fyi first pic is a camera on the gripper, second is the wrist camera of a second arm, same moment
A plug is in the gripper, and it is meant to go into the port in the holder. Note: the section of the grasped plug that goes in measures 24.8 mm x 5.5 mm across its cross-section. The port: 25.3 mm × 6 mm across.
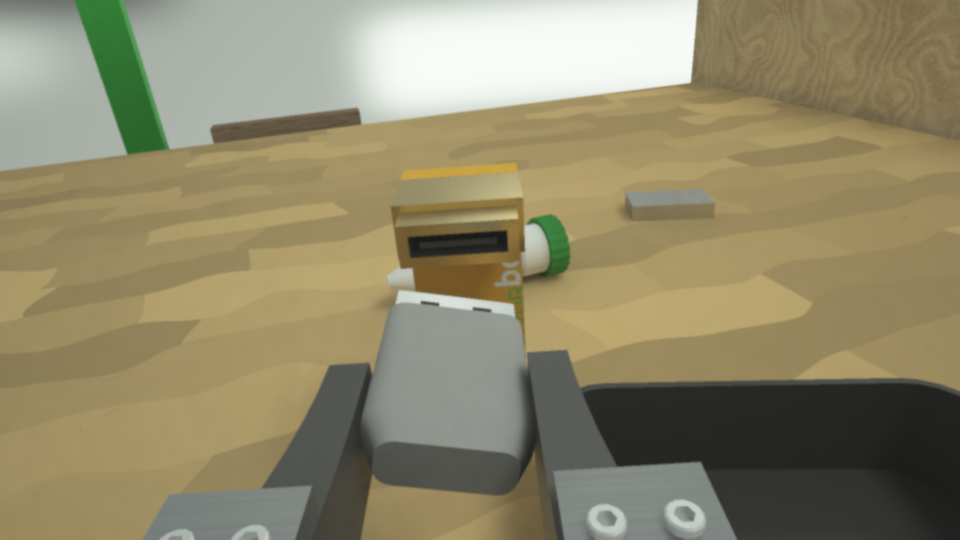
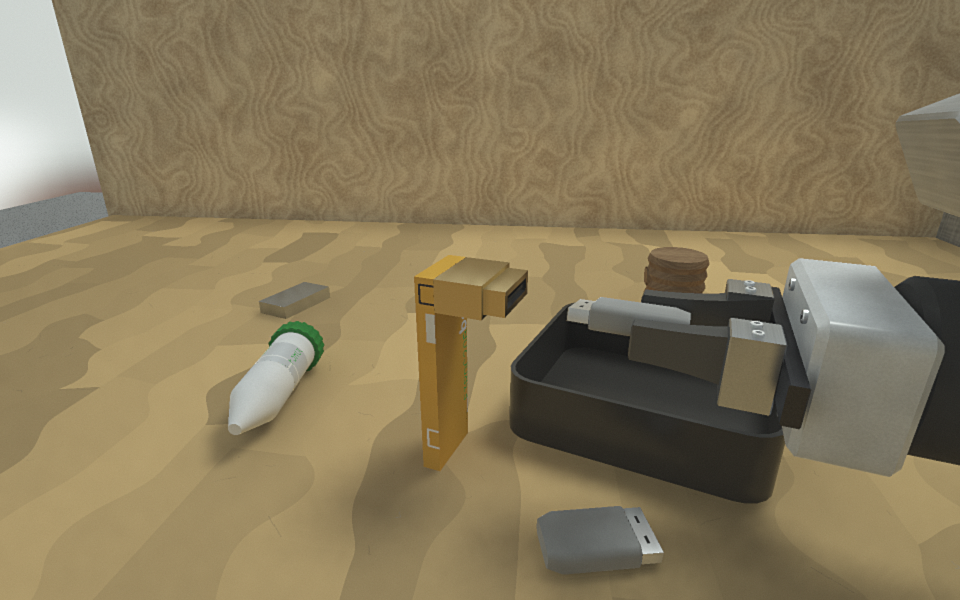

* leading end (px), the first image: [454, 307]
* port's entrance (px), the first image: [458, 244]
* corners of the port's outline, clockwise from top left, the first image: [407, 236], [507, 230], [508, 251], [410, 258]
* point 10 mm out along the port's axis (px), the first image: [457, 261]
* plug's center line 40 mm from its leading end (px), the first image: [448, 437]
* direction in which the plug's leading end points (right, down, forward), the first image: [-0.01, -0.45, 0.89]
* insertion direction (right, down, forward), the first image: [-0.01, -0.44, 0.90]
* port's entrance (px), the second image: [517, 293]
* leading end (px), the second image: [573, 309]
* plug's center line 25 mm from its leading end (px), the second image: [633, 318]
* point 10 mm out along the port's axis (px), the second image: [538, 296]
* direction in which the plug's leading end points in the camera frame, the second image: [-0.93, -0.15, 0.35]
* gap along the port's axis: 25.9 mm
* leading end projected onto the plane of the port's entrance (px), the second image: [516, 300]
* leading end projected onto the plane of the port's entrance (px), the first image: [458, 257]
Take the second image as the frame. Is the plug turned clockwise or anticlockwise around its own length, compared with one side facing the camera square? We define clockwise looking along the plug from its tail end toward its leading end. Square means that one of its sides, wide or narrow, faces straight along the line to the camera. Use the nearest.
anticlockwise
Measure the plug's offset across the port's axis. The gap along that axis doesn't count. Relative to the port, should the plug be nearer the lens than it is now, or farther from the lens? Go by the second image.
Nearer
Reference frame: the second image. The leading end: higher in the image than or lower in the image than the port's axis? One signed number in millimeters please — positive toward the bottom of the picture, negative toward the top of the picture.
3.4
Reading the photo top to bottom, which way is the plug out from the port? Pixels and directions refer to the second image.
Toward the bottom
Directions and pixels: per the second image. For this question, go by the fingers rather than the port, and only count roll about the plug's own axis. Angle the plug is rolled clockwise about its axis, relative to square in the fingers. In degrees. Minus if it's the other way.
12
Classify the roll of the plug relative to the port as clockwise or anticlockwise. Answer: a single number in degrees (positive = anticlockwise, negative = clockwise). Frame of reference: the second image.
-12
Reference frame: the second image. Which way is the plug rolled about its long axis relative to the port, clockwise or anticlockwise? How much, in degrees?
clockwise, 12 degrees
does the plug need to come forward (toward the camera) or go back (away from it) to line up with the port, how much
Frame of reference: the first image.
forward, 3.6 mm
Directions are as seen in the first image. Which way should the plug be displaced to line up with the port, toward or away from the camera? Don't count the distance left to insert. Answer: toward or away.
toward
